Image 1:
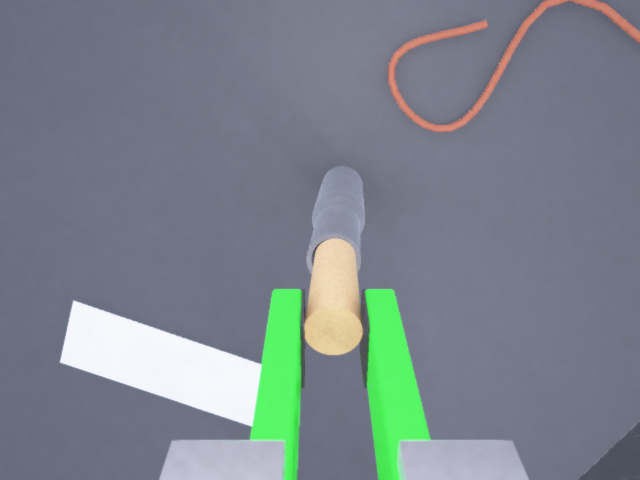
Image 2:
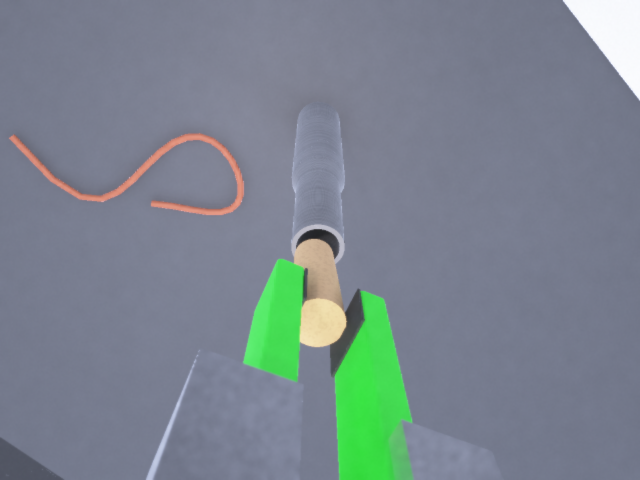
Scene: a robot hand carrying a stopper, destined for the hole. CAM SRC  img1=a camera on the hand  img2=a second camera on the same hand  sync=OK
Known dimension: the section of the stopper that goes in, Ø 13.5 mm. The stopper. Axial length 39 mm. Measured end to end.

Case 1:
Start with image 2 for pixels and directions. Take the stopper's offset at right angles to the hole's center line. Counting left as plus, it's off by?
1.3 mm
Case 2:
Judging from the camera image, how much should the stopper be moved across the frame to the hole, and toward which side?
1.3 mm toward the right
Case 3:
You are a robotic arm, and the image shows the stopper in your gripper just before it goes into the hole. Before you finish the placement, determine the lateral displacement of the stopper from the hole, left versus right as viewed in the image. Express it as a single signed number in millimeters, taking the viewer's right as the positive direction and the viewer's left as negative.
-1.3 mm
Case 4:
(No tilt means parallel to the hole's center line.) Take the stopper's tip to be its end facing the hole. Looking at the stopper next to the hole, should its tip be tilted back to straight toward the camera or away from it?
Its tip should be tilted back toward the camera.
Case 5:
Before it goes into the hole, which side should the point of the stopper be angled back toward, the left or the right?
It should be angled back toward the right.
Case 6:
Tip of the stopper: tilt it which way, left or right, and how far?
2° to the right
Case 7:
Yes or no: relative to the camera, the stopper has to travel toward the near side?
Yes
